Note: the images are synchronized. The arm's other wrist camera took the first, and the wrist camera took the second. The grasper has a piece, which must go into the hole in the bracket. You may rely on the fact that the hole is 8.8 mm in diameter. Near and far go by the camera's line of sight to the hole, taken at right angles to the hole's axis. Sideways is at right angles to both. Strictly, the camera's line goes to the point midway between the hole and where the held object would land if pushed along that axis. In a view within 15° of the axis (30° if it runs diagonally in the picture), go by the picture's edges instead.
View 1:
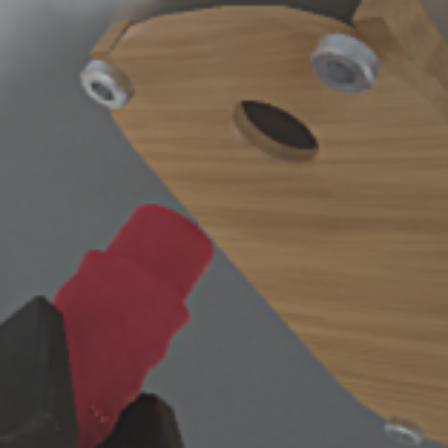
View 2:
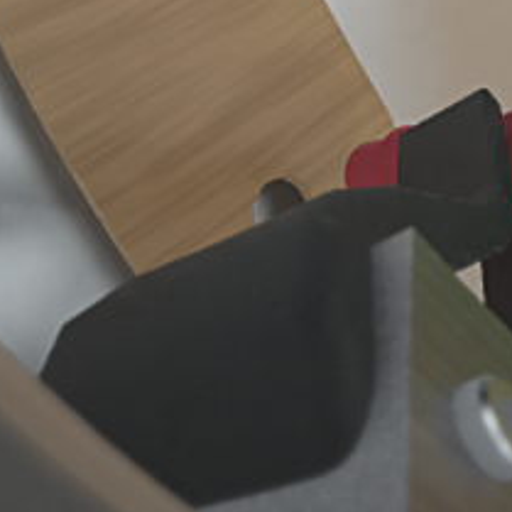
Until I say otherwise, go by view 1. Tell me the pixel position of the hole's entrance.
(273, 135)
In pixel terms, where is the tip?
(175, 231)
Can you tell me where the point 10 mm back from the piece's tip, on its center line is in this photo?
(114, 318)
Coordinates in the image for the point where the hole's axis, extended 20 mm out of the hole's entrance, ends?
(159, 313)
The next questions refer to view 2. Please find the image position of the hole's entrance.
(287, 213)
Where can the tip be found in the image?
(373, 177)
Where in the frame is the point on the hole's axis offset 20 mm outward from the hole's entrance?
(400, 212)
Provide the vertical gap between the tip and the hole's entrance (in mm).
10.8
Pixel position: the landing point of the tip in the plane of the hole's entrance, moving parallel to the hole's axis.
(315, 180)
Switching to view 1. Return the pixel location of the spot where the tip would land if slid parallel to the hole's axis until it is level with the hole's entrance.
(232, 143)
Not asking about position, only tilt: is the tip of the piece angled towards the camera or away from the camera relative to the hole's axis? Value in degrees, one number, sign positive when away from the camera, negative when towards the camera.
0
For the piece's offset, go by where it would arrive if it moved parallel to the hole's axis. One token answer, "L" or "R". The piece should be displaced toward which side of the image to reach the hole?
R
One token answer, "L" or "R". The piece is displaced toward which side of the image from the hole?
L
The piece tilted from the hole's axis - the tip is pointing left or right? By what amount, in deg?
0°
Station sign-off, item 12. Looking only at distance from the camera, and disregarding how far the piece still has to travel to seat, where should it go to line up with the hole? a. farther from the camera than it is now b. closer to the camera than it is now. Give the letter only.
b
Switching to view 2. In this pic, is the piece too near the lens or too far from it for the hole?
Too far
